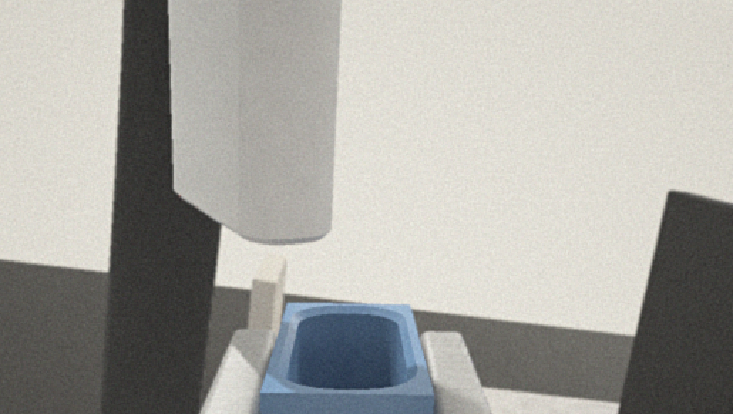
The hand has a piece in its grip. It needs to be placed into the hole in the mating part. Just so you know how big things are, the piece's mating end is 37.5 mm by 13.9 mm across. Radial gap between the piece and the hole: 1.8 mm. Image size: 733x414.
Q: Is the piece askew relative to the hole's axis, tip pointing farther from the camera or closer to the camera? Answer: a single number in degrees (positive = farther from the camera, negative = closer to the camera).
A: 5
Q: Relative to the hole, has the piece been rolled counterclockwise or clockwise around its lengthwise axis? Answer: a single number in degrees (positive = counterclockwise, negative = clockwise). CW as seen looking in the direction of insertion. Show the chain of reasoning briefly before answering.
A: Across its tip, its midline runs from (210, 217) to (281, 212)
Matched to the hole, that would run from (209, 212) to (285, 216)
So it's rolled about 29° counterclockwise
So: 29
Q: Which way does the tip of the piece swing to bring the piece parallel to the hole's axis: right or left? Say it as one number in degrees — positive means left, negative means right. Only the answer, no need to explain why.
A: -2
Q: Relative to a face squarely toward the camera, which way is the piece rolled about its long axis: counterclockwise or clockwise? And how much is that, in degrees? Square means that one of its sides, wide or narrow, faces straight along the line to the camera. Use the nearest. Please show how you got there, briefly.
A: Across its tip, its midline runs from (210, 217) to (281, 212)
Square to the camera, that would run from (208, 213) to (285, 215)
So it's rolled about 22° counterclockwise
So: Counterclockwise, 22°
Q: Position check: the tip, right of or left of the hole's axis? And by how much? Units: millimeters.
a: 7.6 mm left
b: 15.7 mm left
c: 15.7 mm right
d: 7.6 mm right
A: b
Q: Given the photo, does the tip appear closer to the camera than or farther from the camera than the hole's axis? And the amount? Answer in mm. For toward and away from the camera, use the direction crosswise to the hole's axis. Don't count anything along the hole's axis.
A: Farther, 2.2 mm
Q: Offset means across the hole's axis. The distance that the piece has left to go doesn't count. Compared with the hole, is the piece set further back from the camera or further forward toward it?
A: Further back
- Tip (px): (247, 214)
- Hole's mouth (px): (348, 340)
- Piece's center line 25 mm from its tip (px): (247, 41)
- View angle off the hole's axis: 73°
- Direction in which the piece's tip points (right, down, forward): [-0.06, 0.93, 0.37]
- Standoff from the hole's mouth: 19.7 mm
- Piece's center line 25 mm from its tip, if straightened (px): (243, 41)
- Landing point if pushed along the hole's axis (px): (249, 337)
